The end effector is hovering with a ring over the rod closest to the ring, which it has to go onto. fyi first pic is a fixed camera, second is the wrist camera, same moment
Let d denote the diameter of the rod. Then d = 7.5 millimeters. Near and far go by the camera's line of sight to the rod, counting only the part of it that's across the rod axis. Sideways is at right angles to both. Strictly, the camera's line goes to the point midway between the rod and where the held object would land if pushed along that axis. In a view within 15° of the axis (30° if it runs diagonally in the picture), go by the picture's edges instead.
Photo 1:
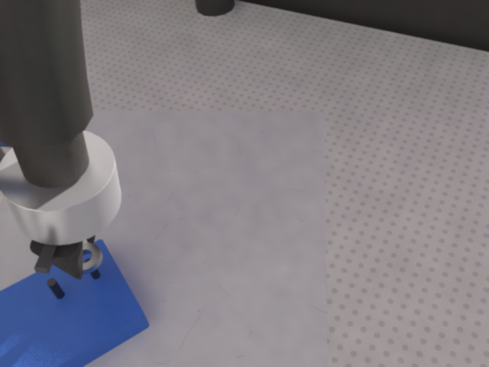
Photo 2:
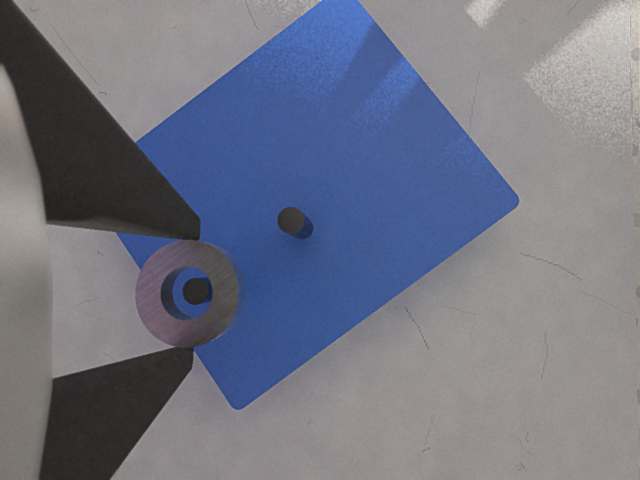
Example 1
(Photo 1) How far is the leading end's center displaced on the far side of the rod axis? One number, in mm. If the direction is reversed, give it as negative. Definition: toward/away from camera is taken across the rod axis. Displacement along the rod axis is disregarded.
0.8

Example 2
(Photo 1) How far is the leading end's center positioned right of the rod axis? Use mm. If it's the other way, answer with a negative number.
-1.1

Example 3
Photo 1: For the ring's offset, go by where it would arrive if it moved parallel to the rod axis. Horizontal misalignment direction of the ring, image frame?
left

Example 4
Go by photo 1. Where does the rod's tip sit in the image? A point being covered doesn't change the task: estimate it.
[88, 262]

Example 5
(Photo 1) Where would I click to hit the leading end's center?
[86, 260]

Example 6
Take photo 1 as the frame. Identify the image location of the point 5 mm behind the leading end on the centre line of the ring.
[84, 257]

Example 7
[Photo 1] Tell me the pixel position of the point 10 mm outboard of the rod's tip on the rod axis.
[85, 255]

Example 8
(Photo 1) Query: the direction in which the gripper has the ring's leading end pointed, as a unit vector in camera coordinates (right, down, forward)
[0.07, 0.67, 0.74]

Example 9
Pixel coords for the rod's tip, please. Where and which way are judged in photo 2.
[195, 291]

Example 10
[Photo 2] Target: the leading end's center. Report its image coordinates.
[197, 291]

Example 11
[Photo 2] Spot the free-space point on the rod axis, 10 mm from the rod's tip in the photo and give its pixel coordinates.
[179, 293]

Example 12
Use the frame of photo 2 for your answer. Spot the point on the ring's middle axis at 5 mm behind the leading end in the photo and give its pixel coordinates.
[189, 292]

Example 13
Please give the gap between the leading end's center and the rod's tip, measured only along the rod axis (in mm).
2.0 mm

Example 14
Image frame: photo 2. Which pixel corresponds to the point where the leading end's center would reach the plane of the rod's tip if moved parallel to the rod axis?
[199, 291]

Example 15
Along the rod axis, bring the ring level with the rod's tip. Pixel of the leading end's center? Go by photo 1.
[87, 262]
